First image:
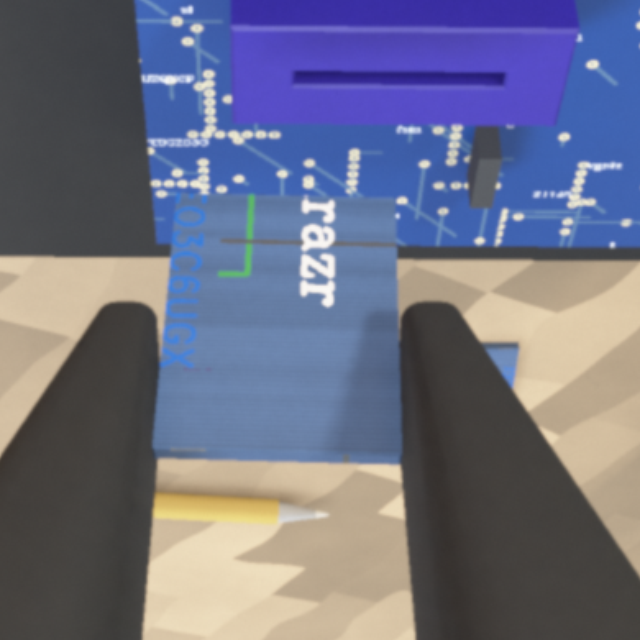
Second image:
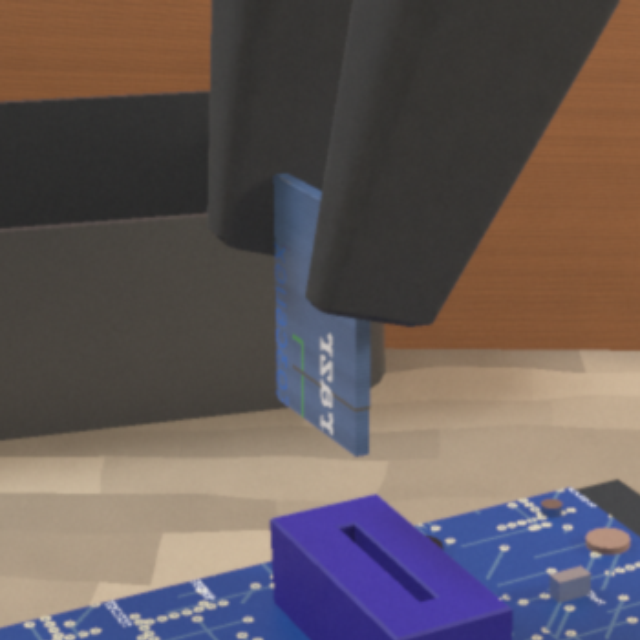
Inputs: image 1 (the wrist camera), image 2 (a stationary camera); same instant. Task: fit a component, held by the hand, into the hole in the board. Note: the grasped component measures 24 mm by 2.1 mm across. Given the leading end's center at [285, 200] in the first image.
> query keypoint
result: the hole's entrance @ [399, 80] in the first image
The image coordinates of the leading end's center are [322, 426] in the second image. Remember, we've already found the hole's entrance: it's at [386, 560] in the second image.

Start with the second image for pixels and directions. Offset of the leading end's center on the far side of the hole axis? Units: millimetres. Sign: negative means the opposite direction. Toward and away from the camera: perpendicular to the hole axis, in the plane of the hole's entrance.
+10.6
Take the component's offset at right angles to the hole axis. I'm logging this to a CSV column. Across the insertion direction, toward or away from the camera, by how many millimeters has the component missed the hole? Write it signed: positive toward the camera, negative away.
-10.6
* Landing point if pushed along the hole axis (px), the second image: [325, 526]
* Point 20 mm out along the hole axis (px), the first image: [408, 221]
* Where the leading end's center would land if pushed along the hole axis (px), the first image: [285, 95]
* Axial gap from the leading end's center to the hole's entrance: 15.3 mm
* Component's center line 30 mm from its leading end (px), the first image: [277, 439]
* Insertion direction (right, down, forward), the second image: [-0.04, 0.88, 0.46]
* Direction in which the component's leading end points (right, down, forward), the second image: [-0.06, 0.91, 0.42]
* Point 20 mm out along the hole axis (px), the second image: [383, 425]
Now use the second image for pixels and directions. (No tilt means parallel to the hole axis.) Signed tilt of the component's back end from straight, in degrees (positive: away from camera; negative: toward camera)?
+3°
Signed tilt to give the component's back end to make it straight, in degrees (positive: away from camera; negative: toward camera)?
-3°
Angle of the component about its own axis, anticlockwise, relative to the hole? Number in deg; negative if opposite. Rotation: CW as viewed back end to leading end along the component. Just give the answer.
+1
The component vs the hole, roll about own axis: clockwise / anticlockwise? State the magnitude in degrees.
Anticlockwise, 1 degree
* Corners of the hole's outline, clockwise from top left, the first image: [294, 72], [506, 74], [503, 87], [293, 86]
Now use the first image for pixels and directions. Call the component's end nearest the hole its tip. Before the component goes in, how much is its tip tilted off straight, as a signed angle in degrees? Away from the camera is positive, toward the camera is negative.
+3°
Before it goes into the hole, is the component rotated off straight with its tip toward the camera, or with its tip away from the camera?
It's rotated with its tip away from the camera.
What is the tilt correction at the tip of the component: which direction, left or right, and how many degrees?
Left, 2°
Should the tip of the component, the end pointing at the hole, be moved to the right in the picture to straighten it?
No
